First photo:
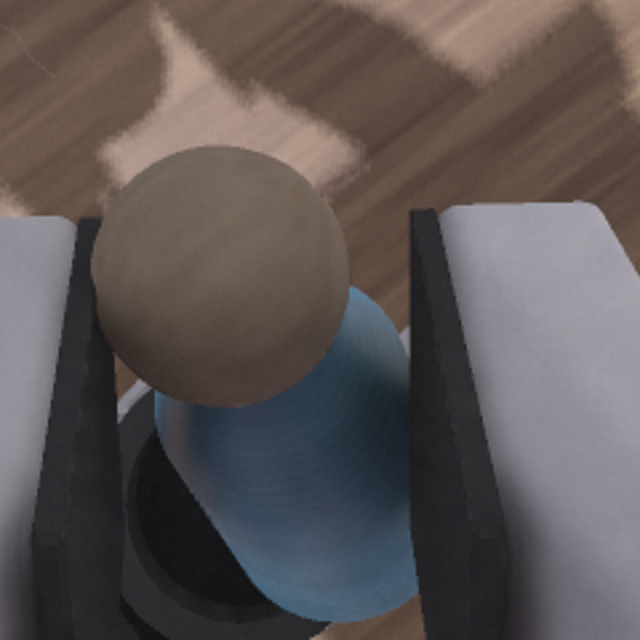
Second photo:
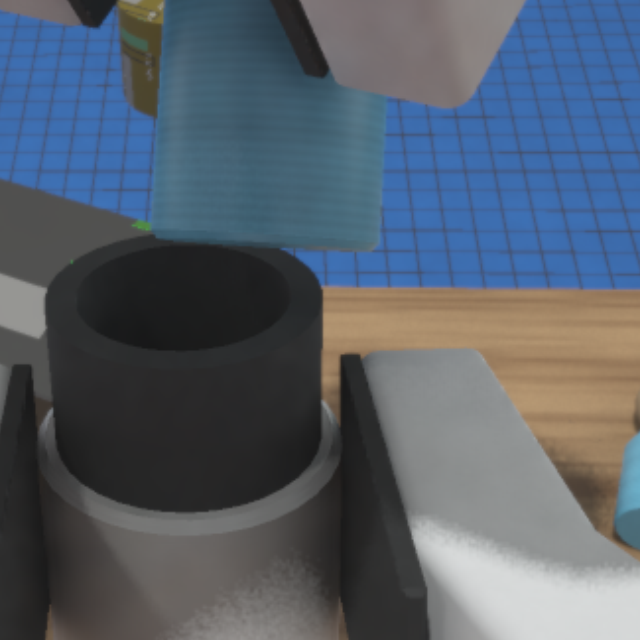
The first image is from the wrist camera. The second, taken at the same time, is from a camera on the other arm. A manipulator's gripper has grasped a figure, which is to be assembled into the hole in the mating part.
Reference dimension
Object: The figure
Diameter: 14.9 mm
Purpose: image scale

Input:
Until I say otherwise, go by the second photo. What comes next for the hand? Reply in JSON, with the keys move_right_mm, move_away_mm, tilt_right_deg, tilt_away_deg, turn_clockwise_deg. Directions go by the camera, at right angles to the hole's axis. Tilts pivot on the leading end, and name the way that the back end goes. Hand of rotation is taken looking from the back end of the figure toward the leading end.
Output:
{"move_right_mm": -5.5, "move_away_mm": 4.1, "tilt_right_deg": -5, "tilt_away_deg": -29, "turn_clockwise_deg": 0}
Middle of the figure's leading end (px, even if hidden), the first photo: (344, 510)
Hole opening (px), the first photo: (237, 506)
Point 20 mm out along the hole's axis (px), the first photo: (233, 529)
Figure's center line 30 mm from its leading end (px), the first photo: (227, 289)
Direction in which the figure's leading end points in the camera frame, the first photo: [0.28, 0.58, 0.76]
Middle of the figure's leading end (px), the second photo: (263, 245)
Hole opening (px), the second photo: (182, 294)
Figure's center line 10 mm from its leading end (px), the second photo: (272, 92)
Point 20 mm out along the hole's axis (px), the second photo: (172, 21)
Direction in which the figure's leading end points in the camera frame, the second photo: [-0.06, 1.00, -0.05]
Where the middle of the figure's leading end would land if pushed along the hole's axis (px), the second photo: (264, 322)
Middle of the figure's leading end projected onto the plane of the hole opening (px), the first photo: (340, 504)

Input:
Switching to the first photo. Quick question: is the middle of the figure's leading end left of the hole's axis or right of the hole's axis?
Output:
Right

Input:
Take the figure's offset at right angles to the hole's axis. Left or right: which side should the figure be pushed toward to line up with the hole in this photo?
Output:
left
